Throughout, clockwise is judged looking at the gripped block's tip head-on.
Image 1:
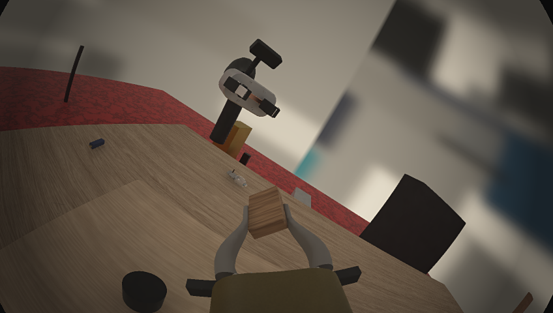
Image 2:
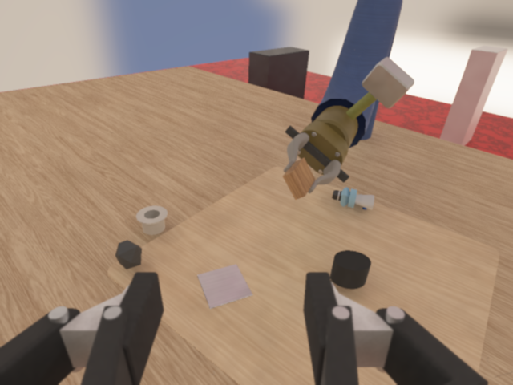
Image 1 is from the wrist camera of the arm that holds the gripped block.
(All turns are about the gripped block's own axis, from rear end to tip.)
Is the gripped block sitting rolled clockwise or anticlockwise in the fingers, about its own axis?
clockwise
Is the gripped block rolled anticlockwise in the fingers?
no
